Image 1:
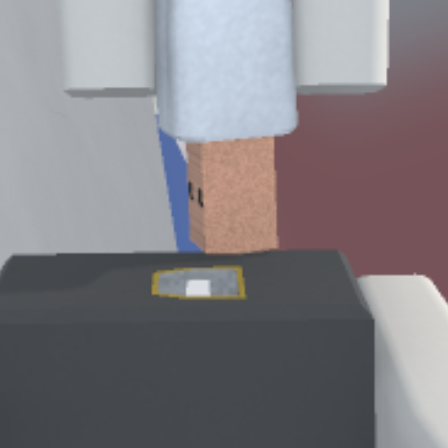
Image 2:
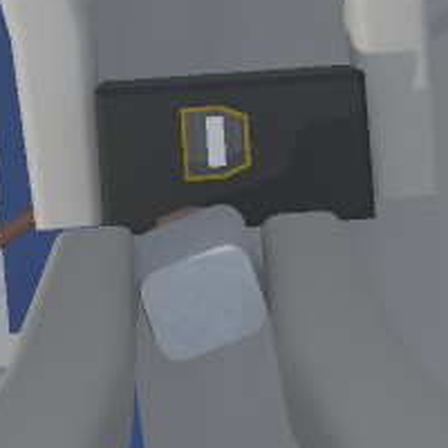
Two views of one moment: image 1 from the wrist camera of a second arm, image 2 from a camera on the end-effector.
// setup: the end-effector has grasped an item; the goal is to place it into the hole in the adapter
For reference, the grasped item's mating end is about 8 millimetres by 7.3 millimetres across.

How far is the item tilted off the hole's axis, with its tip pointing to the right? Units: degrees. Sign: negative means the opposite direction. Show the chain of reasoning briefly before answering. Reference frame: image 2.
Tip at [195, 237]
20 mm back along its center line: [200, 277]
If it were straight, that would be at [196, 277]
The difference has a component of 3.8 px to the right
At about 9.13 px/mm, that's 3.8 / 9.13 = 0.4 mm
Its rear end leans asin(0.4 / 20) = 1° that way, so its tip points to the left
So: -1

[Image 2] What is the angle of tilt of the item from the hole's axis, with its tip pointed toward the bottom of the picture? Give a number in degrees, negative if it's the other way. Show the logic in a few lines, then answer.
Tip at [195, 237]
20 mm back along its center line: [200, 277]
If it were straight, that would be at [196, 277]
The difference has a component of 0.2 px toward the bottom of the picture
At about 9.3 px/mm, that's 0.2 / 9.3 = 0.0 mm
Its rear end leans asin(0.0 / 20) = 0° that way
So: 0

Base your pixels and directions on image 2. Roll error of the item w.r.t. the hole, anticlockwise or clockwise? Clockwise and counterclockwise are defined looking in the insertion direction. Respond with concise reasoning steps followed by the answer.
Across its tip, its midline runs from [168, 248] to [221, 227]
Matched to the hole, that would run from [166, 239] to [223, 235]
So it's rolled about 17° anticlockwise
So: anticlockwise

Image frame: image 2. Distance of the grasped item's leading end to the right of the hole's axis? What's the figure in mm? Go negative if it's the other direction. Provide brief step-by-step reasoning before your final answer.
Tip at [195, 237], hole at [216, 142]
Gap along the axis ≈ 0.2 mm
Pushed straight in, it lands at [195, 237]
Its miss has a component of 21.0 px to the left
Scale that way ≈ 7.77 px/mm
Offset = 21.0 / 7.77 = 2.7 mm
So: -2.7

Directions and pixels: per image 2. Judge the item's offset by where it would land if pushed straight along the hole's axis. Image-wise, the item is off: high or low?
Low

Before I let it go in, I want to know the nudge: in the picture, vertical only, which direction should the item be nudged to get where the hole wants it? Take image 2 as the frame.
Up
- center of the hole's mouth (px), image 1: [198, 282]
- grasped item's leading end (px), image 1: [231, 244]
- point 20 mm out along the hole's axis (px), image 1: [194, 72]
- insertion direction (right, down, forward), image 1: [0.02, 1.00, 0.04]
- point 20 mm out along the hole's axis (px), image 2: [221, 165]
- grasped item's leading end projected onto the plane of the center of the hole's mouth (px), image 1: [231, 246]
